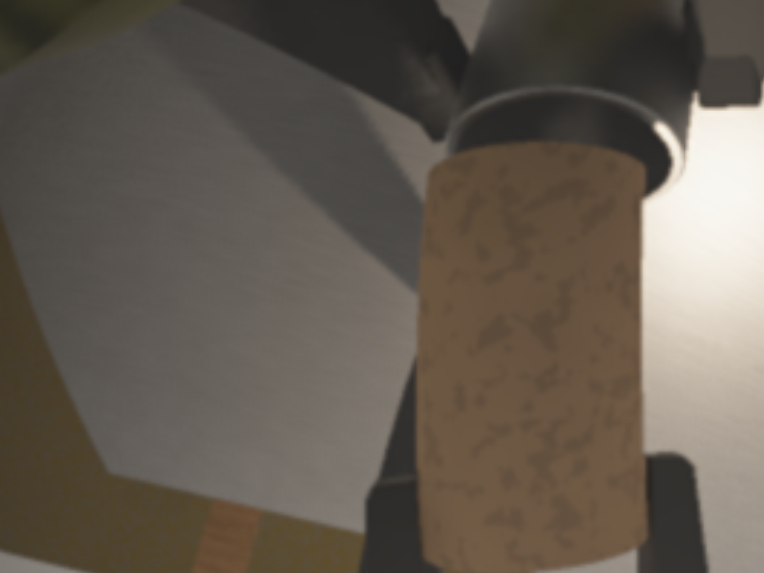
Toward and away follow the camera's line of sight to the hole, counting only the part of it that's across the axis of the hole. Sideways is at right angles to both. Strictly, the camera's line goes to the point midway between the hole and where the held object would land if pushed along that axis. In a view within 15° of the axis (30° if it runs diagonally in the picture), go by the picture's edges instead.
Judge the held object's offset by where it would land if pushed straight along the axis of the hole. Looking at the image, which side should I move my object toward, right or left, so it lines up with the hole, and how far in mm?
Right, 2.6 mm
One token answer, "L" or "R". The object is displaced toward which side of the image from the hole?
L
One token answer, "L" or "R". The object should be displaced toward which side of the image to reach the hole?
R
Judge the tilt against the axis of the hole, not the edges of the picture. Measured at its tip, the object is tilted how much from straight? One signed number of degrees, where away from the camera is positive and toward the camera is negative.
-17.3°
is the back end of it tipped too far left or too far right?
right
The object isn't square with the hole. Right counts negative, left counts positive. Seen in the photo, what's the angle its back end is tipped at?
-6.2°
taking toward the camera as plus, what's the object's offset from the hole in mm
+2.9 mm
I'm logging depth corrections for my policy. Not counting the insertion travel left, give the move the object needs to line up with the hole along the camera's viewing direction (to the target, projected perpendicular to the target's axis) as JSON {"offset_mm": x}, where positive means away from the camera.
{"offset_mm": 2.9}
